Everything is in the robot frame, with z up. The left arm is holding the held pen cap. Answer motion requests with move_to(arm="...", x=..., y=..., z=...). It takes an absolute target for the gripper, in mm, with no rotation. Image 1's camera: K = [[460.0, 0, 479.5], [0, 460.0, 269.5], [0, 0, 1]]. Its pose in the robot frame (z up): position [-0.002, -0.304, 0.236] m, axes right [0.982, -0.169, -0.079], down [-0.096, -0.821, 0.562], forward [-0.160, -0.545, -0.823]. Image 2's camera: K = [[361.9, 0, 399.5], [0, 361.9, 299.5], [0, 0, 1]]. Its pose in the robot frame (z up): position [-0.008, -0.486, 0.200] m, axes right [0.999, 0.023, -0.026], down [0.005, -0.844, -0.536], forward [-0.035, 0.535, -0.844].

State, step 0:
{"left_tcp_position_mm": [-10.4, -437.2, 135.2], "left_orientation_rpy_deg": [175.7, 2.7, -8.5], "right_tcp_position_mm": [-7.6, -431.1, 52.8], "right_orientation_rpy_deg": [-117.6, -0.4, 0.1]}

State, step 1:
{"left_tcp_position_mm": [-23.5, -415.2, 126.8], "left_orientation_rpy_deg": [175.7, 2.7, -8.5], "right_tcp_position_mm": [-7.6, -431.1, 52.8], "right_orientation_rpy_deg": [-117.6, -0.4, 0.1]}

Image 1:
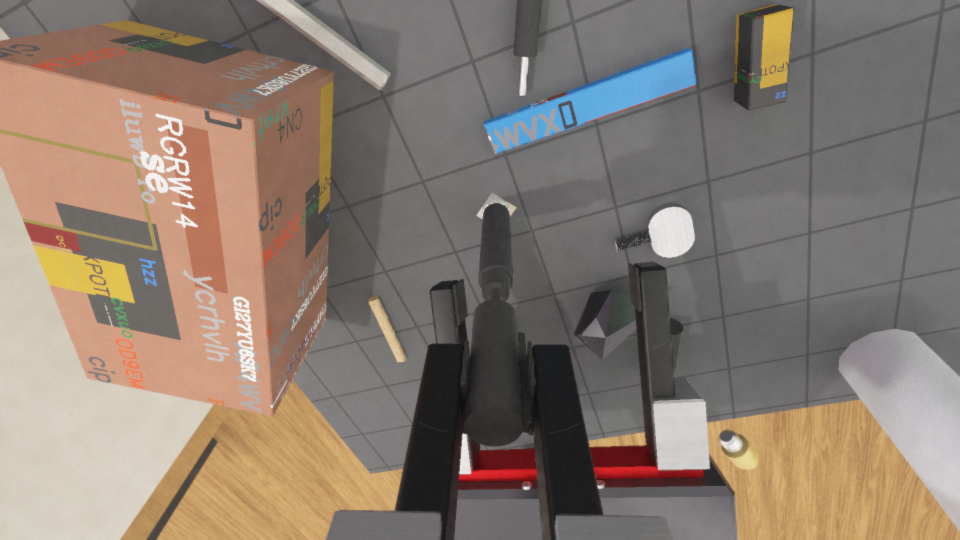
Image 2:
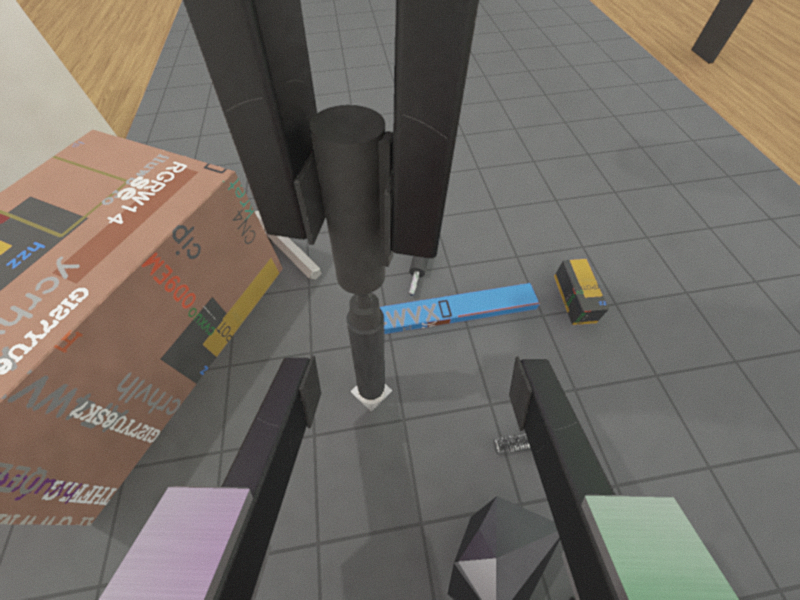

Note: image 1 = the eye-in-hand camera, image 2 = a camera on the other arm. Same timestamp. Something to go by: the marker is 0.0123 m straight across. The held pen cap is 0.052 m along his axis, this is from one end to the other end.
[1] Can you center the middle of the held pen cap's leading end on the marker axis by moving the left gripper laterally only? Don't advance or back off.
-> move_to(arm="left", x=-23.2, y=-415.1, z=126.8)

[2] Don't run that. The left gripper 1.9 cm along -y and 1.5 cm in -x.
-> move_to(arm="left", x=-38.5, y=-434.2, z=126.8)

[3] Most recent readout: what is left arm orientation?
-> [175.7, 2.7, -8.5]
